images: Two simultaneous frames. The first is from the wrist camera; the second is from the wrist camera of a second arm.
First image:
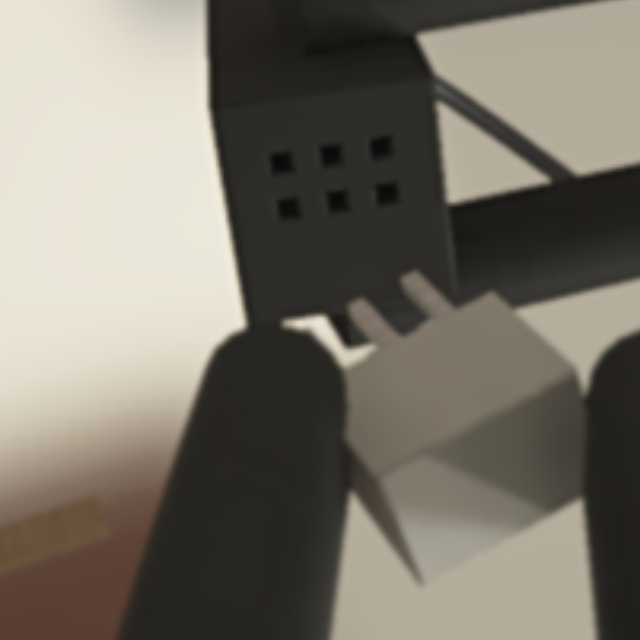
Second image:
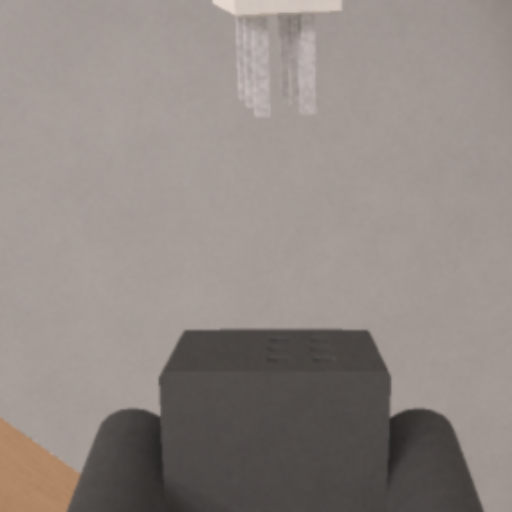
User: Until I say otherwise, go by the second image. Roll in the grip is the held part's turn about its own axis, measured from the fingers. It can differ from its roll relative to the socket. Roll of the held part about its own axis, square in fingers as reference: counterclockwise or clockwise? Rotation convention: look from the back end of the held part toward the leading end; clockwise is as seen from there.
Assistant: Counterclockwise
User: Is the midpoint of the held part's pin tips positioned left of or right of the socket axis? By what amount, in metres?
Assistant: Left, 0.003 m
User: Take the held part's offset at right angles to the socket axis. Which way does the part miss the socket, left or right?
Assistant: left
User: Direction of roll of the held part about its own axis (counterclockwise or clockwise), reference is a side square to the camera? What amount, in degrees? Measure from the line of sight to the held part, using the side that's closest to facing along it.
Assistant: Counterclockwise, 12 degrees
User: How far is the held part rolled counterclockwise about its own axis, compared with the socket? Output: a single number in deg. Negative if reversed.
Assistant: 12
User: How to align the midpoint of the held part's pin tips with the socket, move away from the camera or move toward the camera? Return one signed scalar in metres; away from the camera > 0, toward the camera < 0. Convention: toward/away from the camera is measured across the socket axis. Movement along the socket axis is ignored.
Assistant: 0.000
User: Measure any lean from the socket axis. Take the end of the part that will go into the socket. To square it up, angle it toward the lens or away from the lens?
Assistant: Toward the lens
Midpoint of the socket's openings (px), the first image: (333, 178)
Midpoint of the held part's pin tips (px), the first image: (366, 332)
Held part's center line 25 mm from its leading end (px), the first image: (495, 477)
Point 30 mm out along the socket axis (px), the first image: (364, 307)
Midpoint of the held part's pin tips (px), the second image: (275, 105)
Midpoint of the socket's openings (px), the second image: (300, 348)
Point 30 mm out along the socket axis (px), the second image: (301, 96)
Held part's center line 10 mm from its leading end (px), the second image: (273, 20)
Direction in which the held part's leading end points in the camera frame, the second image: [0.02, 0.83, 0.56]
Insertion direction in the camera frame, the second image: [0.00, 0.95, 0.32]
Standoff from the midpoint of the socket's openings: 0.029 m
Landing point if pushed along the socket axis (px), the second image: (275, 347)
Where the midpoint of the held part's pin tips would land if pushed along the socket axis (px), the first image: (336, 205)
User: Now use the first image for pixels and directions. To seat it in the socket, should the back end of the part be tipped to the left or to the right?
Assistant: left
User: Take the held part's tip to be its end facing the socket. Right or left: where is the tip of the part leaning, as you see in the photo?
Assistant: left
